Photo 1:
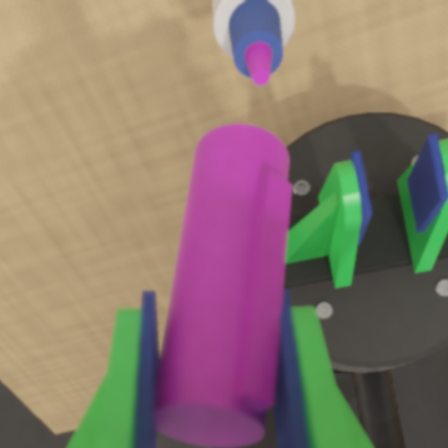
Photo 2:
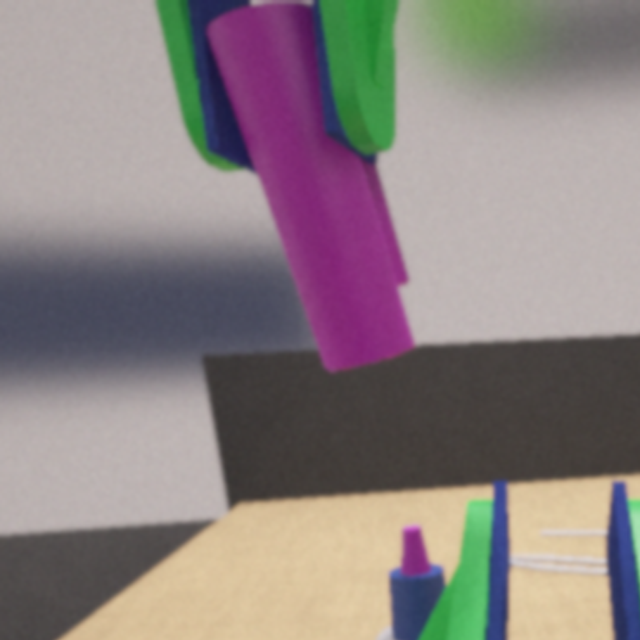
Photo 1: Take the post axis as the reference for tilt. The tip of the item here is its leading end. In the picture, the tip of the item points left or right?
right
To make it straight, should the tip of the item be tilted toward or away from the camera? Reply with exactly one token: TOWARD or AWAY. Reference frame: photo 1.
AWAY
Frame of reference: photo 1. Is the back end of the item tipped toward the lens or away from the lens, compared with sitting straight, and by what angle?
Away from the lens, 10°
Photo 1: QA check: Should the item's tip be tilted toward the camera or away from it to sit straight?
The tip should be tilted 10° away from the camera.
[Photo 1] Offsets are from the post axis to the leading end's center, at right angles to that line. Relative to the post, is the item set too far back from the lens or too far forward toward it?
Too far forward toward the lens, 3.8 mm.
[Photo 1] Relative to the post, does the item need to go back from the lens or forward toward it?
Back from the lens, 3.8 mm.
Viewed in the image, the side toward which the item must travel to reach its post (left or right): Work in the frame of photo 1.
Right
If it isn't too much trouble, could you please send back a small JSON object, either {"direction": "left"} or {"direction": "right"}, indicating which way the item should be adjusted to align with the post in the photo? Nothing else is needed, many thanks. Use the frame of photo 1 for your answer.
{"direction": "right"}
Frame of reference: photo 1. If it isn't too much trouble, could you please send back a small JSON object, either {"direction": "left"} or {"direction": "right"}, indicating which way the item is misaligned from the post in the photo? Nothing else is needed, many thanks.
{"direction": "left"}
